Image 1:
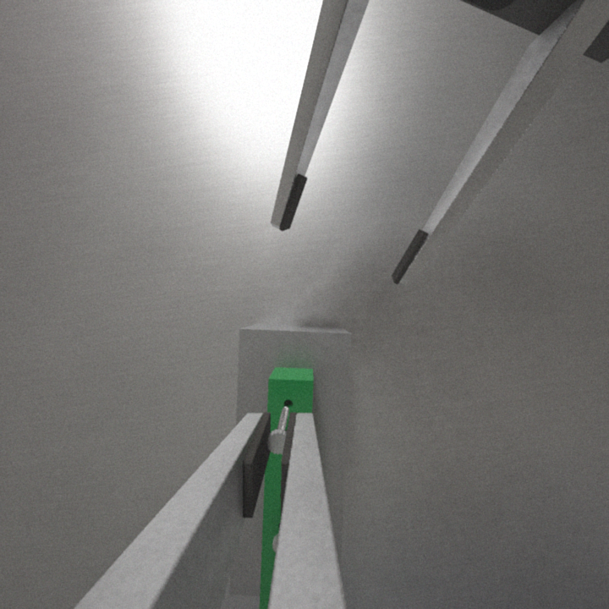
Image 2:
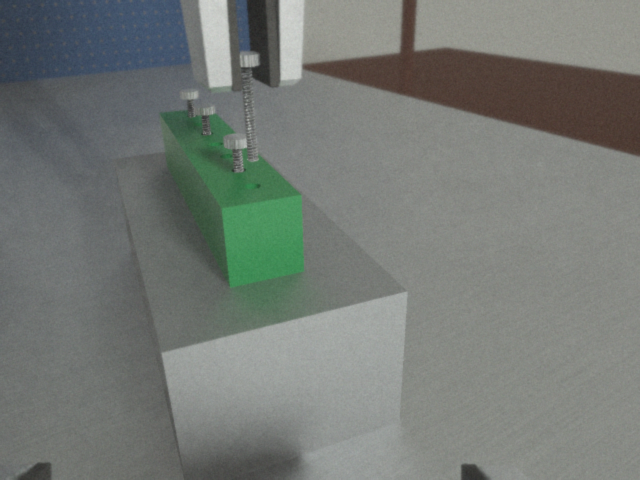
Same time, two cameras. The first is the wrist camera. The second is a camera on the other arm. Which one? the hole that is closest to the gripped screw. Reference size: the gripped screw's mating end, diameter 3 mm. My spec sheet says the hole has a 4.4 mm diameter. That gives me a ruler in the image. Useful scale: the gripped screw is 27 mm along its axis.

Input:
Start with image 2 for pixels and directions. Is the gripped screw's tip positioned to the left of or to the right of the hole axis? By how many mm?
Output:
0.6 mm right
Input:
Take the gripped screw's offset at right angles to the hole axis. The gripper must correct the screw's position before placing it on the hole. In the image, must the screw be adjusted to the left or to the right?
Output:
To the left
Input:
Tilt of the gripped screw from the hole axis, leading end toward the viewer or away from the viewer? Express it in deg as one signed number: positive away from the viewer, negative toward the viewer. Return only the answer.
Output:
0
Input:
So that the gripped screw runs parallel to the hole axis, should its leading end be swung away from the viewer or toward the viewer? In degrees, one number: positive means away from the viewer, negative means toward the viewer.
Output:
0
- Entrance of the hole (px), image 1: (288, 404)
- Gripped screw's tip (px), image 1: (285, 409)
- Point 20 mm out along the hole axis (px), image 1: (283, 424)
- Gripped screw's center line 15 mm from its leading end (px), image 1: (281, 426)
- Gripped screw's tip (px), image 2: (253, 160)
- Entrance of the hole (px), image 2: (252, 186)
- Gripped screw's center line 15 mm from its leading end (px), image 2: (248, 103)
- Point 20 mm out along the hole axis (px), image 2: (247, 112)
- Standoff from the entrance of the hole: 7.4 mm
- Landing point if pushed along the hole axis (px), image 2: (255, 186)
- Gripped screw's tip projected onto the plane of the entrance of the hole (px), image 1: (287, 403)
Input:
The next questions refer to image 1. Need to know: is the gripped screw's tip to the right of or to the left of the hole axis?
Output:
Left
